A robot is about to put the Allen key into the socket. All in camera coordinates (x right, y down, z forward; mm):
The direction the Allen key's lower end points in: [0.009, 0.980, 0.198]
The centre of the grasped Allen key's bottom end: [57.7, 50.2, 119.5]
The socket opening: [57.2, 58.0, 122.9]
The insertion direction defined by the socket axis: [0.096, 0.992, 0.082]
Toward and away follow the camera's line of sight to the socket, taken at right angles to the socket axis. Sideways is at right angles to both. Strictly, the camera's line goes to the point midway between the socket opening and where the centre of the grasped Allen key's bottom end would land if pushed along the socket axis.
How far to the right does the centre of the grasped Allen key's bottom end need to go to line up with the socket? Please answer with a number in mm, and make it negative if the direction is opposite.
-2.3

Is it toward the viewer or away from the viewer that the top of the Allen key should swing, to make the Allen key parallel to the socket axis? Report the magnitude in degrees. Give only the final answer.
Away, 4.2°

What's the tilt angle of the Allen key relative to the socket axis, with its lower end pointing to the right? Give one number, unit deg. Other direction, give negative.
-7.2

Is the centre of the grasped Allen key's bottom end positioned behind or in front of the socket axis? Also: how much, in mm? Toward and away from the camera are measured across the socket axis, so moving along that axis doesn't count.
In front, 2.0 mm
